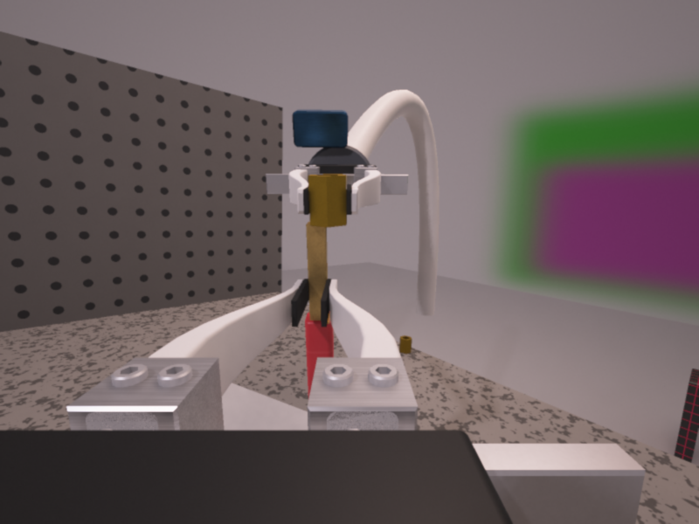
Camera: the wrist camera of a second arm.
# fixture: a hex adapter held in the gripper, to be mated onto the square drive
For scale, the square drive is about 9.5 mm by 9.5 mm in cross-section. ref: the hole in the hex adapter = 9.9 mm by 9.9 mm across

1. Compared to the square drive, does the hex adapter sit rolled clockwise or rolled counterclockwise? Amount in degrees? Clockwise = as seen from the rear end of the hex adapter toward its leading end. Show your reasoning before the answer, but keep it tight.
Across its leading end, its midline runs from [311, 223] to [346, 223]
Matched to the square drive, that would run from [311, 223] to [346, 223]
So it's rolled about 0°
Final answer: 0°
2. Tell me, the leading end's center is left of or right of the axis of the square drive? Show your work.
Leading end at [329, 223], square drive at [316, 223]
Gap along the axis ≈ 0.2 mm
Pushed straight on, it lands at [329, 224]
Its miss has a component of 12.5 px right
Scale that way ≈ 2.03 px/mm
Offset = 12.5 / 2.03 = 6.2 mm
Final answer: Right
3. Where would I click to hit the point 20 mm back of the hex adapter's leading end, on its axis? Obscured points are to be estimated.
[327, 181]
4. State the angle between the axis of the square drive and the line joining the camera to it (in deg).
80°
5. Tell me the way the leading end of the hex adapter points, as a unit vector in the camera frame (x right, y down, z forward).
[0.01, 0.96, 0.29]
